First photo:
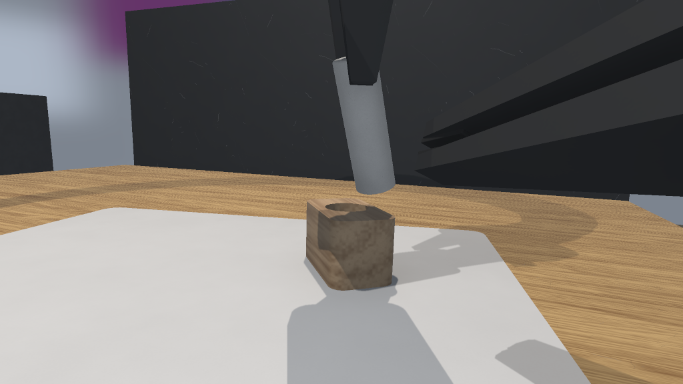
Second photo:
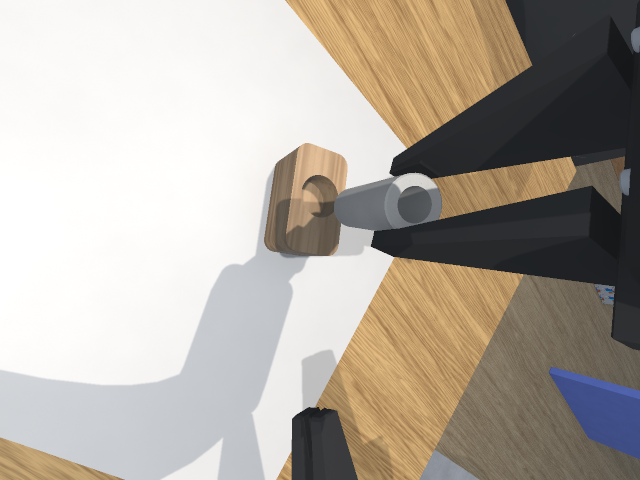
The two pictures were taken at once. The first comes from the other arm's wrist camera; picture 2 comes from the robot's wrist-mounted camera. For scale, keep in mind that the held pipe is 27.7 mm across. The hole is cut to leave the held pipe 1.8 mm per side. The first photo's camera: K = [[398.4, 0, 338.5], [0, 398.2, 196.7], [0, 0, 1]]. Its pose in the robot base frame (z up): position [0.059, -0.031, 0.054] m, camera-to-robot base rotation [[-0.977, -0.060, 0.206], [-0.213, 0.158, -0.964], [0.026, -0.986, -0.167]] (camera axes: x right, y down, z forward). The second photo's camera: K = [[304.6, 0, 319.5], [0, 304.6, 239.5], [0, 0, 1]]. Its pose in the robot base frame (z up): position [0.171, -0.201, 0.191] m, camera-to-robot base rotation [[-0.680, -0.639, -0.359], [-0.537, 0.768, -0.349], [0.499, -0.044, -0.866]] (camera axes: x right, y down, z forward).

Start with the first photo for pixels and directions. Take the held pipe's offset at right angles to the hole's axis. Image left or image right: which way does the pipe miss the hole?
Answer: Image right

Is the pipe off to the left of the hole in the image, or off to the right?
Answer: It's off to the right.

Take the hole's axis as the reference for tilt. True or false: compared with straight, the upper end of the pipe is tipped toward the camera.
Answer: True

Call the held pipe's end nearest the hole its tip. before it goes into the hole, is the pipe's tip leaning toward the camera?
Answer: no

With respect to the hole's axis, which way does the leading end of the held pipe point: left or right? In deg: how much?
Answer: 11° right

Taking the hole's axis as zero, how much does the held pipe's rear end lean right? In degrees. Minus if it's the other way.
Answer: -11
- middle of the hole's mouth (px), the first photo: [347, 207]
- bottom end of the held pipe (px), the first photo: [375, 185]
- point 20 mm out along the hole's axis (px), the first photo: [347, 179]
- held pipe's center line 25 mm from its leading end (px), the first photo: [370, 152]
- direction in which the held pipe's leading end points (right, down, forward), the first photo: [0.19, 0.89, 0.41]
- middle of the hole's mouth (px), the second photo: [320, 196]
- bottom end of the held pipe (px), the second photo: [352, 207]
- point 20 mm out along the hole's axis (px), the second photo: [335, 191]
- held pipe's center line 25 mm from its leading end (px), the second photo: [364, 207]
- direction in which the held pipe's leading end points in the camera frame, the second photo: [-0.21, -0.09, 0.97]
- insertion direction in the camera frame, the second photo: [-0.50, 0.04, 0.87]
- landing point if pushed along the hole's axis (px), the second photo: [340, 210]
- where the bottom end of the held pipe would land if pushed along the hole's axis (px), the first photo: [374, 208]
